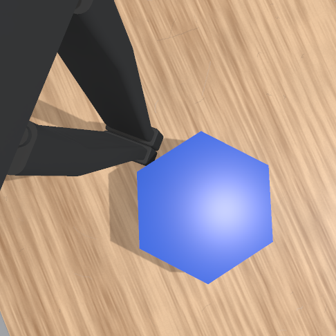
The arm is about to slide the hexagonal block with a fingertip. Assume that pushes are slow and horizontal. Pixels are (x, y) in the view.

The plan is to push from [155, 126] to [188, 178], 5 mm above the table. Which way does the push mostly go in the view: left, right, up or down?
down

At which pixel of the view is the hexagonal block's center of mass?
[206, 206]

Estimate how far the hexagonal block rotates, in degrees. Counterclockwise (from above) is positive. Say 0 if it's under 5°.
0
